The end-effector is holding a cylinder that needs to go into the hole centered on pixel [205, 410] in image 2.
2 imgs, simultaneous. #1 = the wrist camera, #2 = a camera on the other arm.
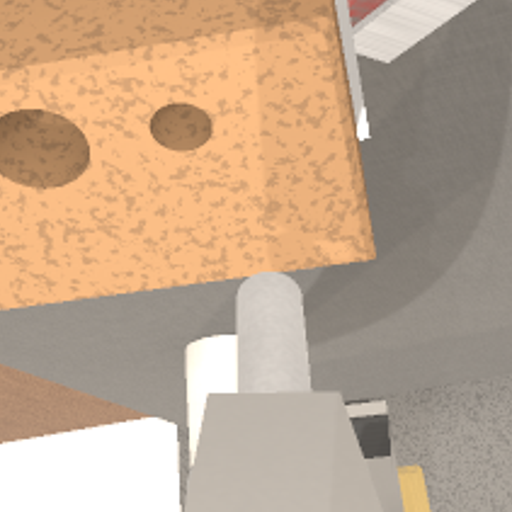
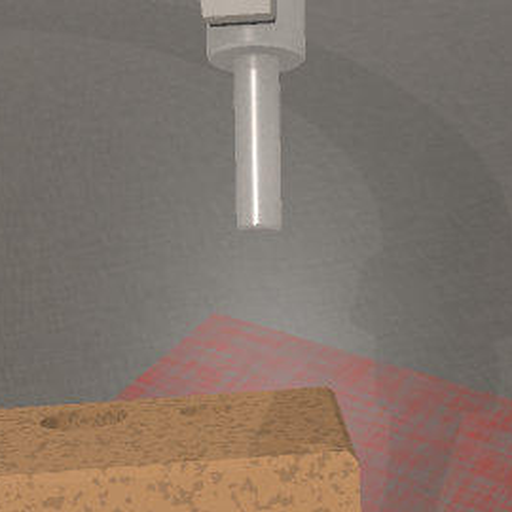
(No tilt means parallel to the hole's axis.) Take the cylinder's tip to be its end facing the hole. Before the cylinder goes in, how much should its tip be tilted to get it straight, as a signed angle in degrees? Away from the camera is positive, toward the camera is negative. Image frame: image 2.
+14°
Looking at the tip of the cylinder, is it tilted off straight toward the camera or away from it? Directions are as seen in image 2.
Toward
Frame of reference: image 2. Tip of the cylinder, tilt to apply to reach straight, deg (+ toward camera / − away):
-14°
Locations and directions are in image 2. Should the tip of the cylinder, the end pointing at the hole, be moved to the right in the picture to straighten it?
Yes
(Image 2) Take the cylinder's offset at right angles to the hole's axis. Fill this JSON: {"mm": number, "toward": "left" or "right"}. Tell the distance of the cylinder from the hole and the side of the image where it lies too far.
{"mm": 12, "toward": "right"}
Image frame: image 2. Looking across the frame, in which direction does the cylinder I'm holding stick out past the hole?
To the right.
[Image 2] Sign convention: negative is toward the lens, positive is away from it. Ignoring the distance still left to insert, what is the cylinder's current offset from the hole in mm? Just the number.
-2
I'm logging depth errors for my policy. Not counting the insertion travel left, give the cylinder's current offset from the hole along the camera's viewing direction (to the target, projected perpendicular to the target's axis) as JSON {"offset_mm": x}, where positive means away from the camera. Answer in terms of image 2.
{"offset_mm": -2}
